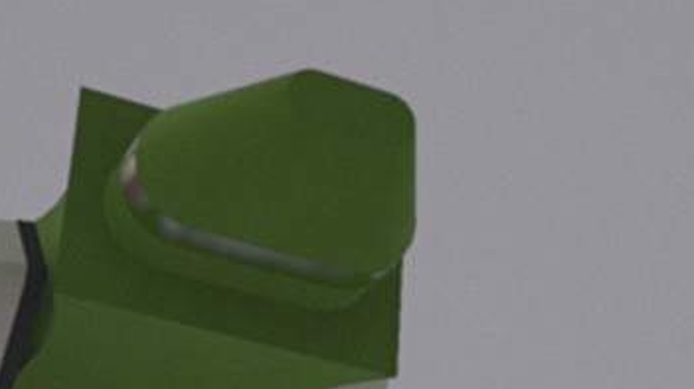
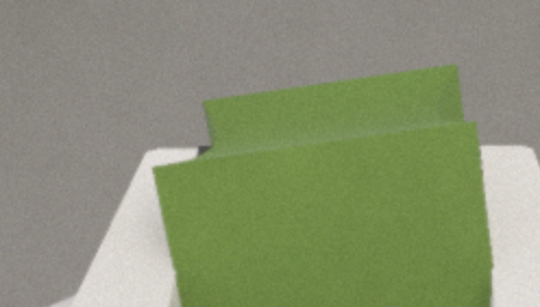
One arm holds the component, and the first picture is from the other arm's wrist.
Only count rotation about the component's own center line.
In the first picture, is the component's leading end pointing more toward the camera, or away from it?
Toward
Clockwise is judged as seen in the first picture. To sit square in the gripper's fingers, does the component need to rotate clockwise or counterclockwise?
Counterclockwise
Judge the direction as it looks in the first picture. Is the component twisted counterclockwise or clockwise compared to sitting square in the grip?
Clockwise
